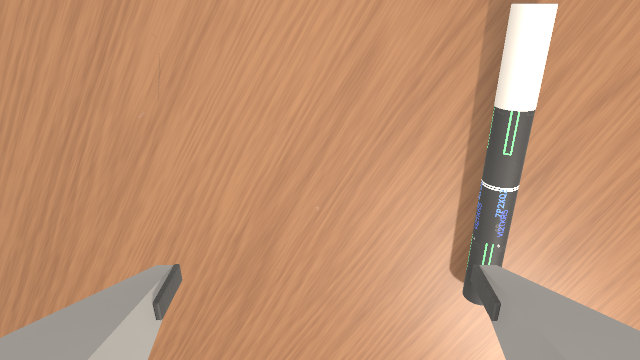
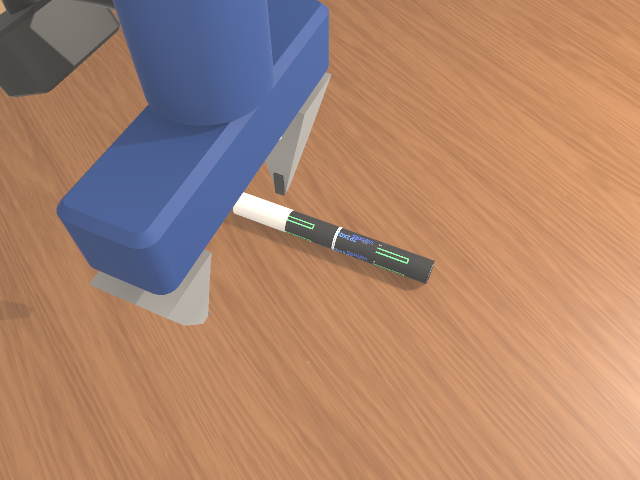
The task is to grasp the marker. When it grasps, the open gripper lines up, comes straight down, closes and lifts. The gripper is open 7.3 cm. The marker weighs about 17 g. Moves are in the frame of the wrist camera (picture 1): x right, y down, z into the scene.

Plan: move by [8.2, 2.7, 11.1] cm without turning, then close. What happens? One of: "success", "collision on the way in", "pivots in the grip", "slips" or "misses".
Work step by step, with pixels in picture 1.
Open fingertips: [409, 275] and [549, 275]
Their height above the table: 0.3 cm
Way in: clear.
The fingers overlap it by 1.3 cm from their tips.
Width at the pads: 1.5 cm
Once gripped, the pads press on it head-on.
Weight: about 17 g
Center of mass: [502, 171], 6.2 cm horizontally from the middle of where it's gripped
The pads can hold that.
Answer: success

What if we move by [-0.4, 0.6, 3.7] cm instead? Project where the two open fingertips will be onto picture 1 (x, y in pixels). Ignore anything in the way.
[207, 265] and [421, 265]

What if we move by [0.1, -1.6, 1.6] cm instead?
[202, 206] and [452, 205]

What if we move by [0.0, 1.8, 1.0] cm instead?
[194, 328] and [457, 329]

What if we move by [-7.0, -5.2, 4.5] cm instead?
[32, 101] and [232, 100]

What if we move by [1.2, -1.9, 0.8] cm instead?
[234, 194] and [505, 194]

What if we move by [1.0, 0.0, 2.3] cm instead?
[239, 254] and [476, 254]

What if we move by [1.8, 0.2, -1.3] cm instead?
[244, 293] and [577, 293]

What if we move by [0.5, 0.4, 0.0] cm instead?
[202, 287] and [492, 288]
